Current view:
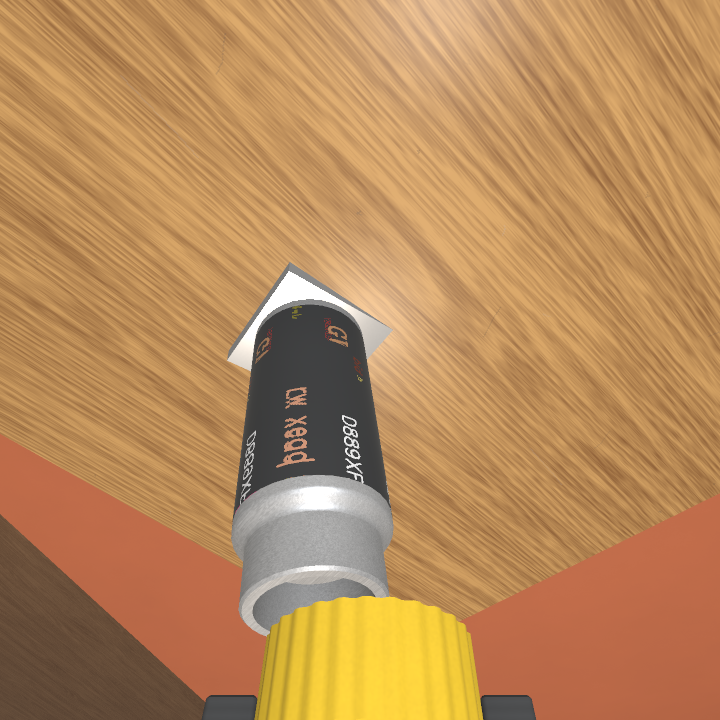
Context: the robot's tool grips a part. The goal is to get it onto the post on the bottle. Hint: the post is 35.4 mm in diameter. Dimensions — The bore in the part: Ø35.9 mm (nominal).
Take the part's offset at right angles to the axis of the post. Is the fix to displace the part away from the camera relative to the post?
Yes
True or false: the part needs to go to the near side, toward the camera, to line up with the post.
False
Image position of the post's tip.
(315, 609)
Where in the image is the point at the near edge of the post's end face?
(310, 570)
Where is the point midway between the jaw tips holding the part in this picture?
(368, 701)
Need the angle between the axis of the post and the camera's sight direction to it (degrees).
64°
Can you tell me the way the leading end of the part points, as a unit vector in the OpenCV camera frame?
[0.00, -0.63, 0.78]
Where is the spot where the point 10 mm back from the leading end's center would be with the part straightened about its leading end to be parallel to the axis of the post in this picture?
(374, 700)
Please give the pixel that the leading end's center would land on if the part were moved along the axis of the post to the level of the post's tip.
(362, 583)
